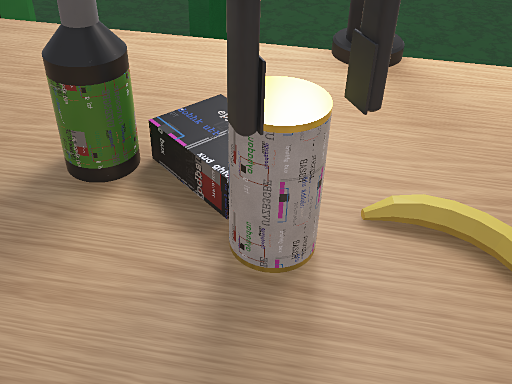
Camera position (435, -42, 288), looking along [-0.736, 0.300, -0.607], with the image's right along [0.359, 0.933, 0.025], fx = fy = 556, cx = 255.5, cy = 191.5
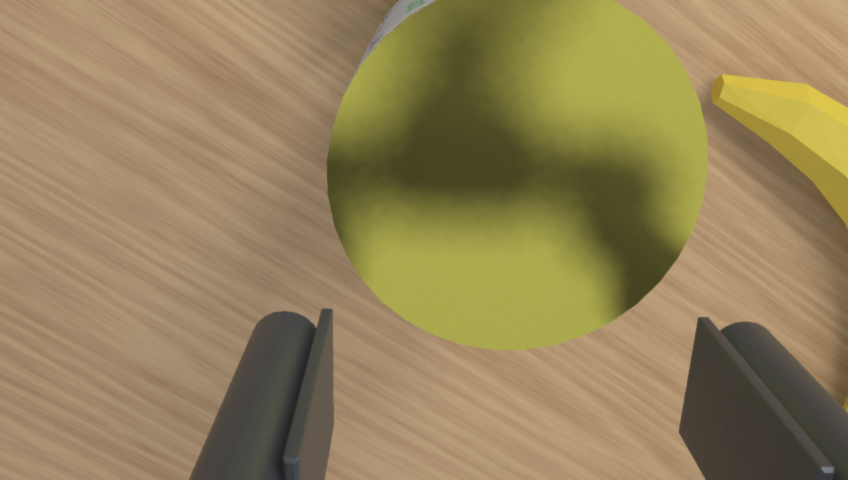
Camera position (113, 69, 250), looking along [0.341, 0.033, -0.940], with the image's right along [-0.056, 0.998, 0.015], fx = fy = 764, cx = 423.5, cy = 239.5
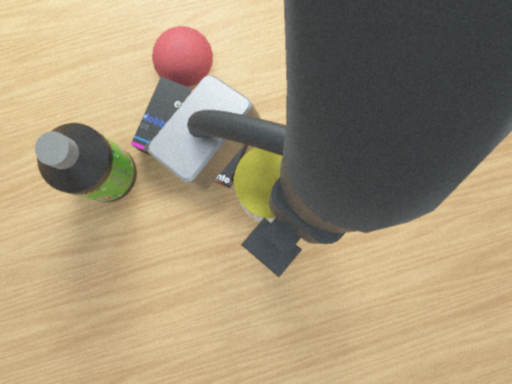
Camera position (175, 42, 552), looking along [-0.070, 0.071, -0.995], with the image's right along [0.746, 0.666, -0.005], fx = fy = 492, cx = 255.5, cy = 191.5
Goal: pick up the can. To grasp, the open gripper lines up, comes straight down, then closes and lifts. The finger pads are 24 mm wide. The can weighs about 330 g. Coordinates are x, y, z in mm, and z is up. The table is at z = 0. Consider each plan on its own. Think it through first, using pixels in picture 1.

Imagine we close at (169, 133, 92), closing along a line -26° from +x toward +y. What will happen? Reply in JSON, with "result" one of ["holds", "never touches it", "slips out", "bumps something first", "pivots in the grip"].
Open fingertips: (354, 172) and (349, 120)
Their height above the table: 92 mm
Way in: clear.
Between the pads: nothing. They close 4 mm to the side of it.
Answer: {"result": "never touches it"}

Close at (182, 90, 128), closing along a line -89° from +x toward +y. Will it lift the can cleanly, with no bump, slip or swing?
Open fingertips: (255, 124) and (353, 106)
Their height above the table: 128 mm
Way in: clear.
Between the pads: nothing. They close 6 mm short of it.
Answer: No.
